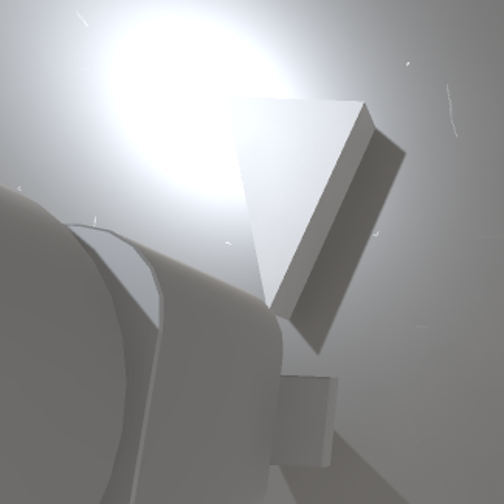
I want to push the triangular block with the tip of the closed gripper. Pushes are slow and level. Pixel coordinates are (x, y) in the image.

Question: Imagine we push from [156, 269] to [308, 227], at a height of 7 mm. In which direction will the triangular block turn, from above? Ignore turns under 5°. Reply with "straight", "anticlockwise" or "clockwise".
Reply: anticlockwise
